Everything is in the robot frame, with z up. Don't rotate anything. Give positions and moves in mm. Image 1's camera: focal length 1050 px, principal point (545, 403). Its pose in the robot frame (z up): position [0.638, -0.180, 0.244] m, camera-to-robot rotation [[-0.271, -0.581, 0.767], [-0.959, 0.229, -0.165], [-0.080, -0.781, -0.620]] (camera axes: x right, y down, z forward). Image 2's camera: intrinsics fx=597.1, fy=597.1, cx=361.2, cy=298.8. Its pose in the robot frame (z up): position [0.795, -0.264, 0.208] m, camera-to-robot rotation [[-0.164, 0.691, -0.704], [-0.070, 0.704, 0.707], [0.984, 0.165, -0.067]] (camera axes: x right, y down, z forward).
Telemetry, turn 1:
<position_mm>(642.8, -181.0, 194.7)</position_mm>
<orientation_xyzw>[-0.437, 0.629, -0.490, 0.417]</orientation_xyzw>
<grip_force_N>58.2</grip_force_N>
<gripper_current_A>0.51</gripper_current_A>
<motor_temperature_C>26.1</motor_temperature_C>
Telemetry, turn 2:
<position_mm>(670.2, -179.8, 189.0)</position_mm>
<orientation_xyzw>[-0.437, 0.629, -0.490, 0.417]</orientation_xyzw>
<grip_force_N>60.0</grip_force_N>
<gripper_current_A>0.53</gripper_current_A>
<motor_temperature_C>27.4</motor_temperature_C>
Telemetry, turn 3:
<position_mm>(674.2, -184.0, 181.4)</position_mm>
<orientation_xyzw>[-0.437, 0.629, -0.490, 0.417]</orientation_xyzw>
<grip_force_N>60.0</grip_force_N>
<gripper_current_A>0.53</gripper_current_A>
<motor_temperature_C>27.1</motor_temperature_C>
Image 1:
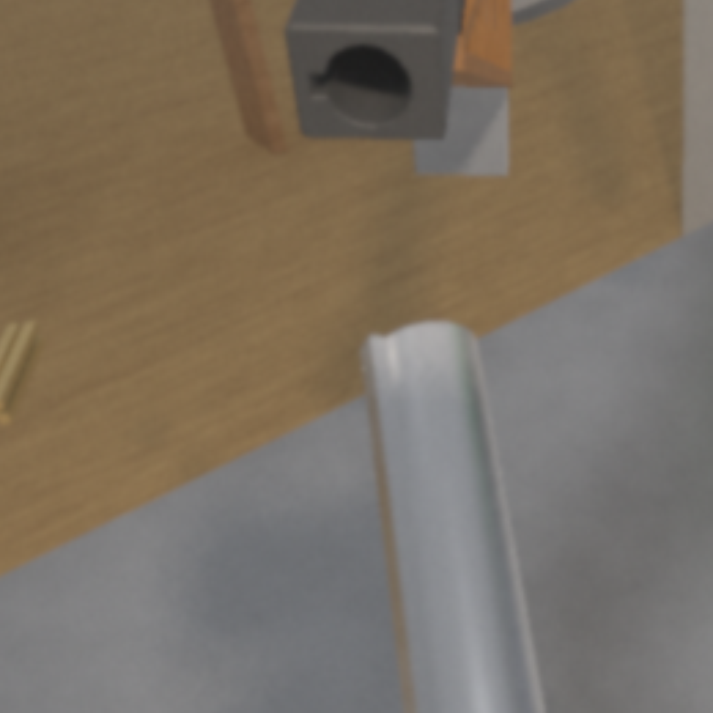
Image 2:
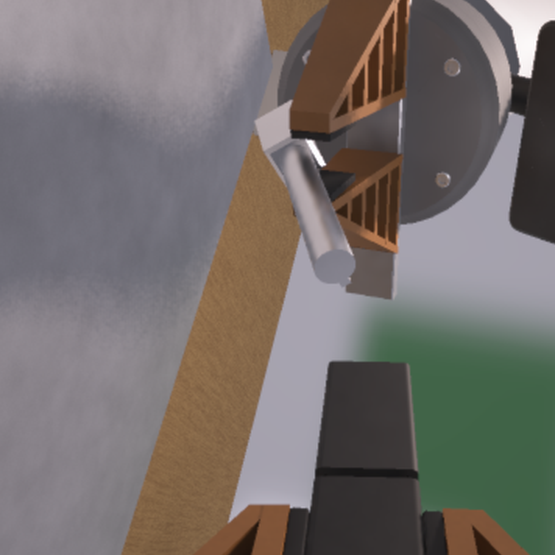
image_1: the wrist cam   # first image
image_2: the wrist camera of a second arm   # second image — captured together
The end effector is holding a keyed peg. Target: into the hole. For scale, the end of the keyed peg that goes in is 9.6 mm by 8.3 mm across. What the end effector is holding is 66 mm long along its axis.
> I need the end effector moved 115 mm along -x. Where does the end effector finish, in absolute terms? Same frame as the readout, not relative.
(559.2, -184.0, 181.4)

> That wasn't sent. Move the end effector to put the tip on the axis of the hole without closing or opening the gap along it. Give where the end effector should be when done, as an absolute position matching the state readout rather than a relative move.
(675.4, -176.8, 189.1)
